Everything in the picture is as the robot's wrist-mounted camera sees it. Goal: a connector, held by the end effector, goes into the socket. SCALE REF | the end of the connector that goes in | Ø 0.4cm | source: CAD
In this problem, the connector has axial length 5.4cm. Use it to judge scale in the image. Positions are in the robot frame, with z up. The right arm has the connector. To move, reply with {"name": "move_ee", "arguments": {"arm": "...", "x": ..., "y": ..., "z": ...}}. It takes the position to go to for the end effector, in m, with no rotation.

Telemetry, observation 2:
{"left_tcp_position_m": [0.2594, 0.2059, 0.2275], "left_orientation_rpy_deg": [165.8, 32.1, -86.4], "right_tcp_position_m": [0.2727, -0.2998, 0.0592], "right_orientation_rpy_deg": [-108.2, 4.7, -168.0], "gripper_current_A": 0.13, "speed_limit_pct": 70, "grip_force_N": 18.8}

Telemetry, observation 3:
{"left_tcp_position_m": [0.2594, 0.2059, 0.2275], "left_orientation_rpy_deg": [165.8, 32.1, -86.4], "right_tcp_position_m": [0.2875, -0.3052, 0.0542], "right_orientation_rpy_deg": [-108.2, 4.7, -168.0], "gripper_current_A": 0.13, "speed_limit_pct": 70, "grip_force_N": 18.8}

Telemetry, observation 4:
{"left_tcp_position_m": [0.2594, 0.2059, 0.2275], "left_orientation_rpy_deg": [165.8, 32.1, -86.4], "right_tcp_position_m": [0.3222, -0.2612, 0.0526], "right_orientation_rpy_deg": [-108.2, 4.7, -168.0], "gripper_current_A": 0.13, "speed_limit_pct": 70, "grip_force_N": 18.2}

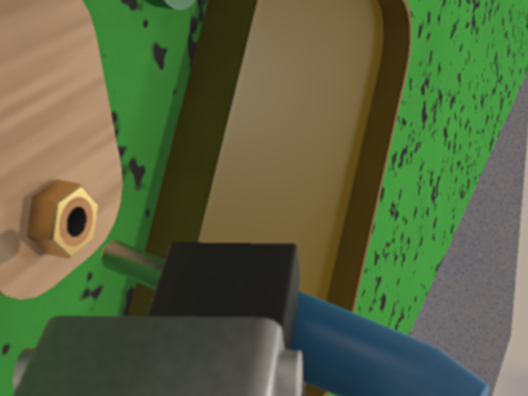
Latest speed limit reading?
70%
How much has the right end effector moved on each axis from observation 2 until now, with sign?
[0.0495, 0.0386, -0.0066]
